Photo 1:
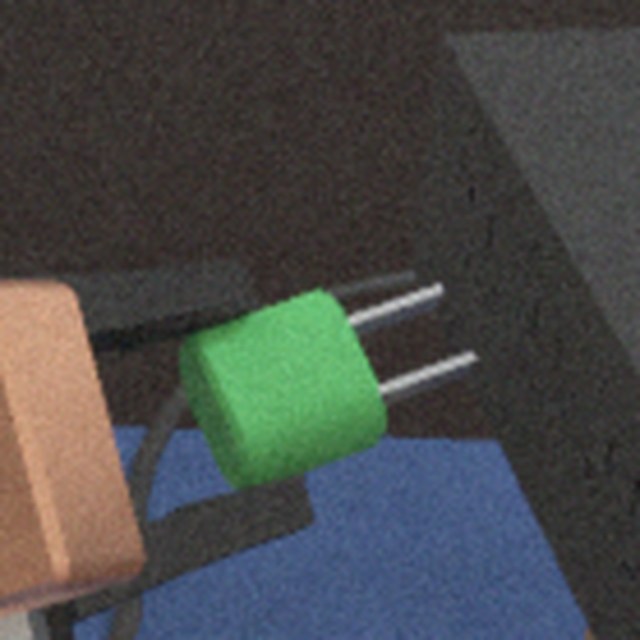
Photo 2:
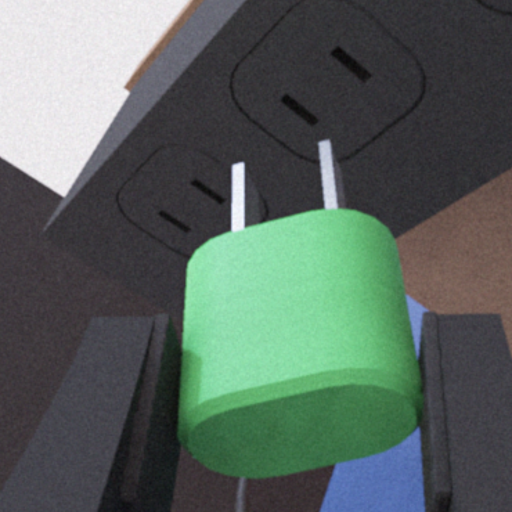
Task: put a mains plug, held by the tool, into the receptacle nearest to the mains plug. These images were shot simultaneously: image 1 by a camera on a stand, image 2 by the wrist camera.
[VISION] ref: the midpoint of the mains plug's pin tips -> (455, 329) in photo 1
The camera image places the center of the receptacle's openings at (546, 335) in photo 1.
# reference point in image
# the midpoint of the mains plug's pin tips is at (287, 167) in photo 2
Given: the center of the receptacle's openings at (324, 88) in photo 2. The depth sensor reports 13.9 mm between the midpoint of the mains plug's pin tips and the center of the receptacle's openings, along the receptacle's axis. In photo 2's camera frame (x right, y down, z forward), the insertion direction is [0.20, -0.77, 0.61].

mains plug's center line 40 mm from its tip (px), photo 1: (231, 410)
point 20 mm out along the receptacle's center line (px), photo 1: (426, 340)
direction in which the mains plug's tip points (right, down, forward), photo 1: [0.92, -0.36, 0.16]
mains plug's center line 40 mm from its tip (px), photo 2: (301, 405)
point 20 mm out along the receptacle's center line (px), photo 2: (291, 178)
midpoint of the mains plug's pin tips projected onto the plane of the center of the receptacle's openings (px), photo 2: (310, 107)
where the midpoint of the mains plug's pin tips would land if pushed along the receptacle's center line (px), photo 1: (538, 325)
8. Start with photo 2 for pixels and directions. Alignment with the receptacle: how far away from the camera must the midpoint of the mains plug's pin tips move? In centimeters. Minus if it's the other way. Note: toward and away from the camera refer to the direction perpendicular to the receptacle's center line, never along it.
-0.4
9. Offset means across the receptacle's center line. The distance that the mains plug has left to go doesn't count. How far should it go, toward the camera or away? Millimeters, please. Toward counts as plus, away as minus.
+4 mm
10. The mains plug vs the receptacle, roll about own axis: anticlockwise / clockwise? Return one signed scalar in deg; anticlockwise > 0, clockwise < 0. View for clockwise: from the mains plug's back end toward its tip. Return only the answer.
-35
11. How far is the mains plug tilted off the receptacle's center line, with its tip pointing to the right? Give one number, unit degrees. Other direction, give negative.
-15
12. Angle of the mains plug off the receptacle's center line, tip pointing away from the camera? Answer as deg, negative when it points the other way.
7
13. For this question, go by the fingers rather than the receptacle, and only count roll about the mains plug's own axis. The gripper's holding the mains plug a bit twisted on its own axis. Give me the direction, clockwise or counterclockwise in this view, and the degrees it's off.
Counterclockwise, 14°
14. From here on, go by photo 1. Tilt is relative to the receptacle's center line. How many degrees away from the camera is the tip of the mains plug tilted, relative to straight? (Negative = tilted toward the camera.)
5°
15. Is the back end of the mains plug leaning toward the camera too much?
Yes
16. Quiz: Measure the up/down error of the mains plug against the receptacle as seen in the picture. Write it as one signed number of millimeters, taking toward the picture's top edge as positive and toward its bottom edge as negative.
+2 mm
